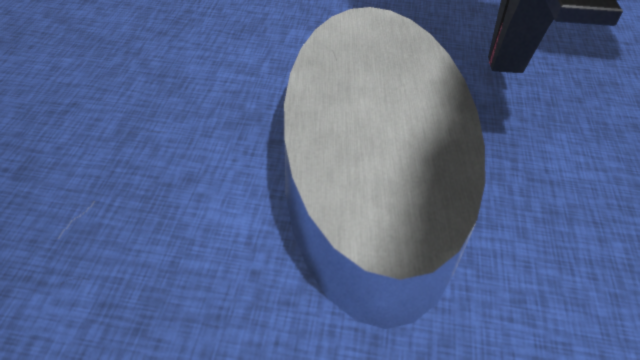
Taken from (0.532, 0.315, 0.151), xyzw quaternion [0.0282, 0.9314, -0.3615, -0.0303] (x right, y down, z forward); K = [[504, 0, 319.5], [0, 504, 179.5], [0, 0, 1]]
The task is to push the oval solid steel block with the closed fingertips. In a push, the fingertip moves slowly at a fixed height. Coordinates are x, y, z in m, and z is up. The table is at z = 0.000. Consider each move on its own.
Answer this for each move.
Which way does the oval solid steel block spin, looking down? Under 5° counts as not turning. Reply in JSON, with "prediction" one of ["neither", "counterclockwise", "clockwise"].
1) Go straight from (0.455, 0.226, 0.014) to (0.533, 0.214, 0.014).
{"prediction": "clockwise"}
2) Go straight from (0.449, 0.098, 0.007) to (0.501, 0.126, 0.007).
{"prediction": "counterclockwise"}
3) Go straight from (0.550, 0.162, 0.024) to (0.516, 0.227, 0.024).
{"prediction": "counterclockwise"}
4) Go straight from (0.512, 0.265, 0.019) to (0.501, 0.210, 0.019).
{"prediction": "neither"}
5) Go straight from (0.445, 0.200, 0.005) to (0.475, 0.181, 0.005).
{"prediction": "neither"}
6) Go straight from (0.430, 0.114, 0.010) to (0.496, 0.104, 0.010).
{"prediction": "counterclockwise"}
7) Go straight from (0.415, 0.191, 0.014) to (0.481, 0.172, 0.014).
{"prediction": "neither"}
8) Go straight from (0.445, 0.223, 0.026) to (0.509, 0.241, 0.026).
{"prediction": "clockwise"}
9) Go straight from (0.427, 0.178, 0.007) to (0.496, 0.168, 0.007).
{"prediction": "neither"}
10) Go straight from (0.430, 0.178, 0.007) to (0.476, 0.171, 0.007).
{"prediction": "neither"}
